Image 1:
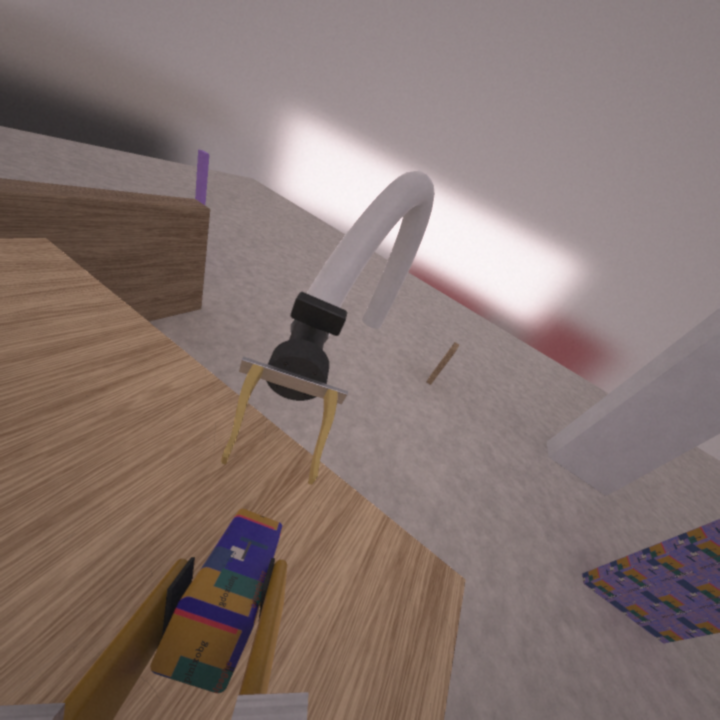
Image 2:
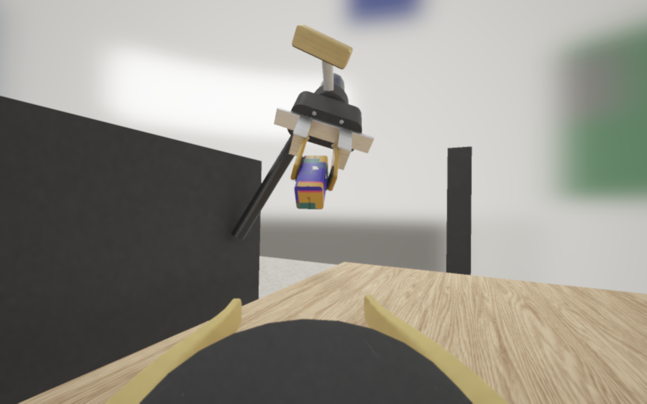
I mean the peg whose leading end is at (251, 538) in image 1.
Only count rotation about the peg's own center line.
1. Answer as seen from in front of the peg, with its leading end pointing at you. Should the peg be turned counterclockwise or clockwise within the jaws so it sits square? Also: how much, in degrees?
Clockwise, 19.1°
